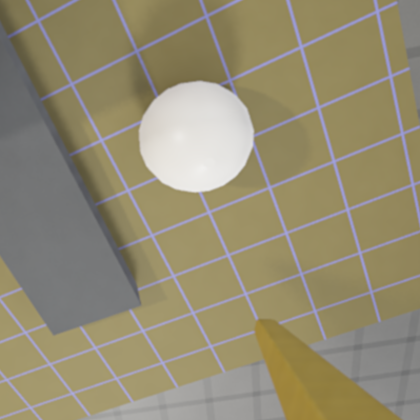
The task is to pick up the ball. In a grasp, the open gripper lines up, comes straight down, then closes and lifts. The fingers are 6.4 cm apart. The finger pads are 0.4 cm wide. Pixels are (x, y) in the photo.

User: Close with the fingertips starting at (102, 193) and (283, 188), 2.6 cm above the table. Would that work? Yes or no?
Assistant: No
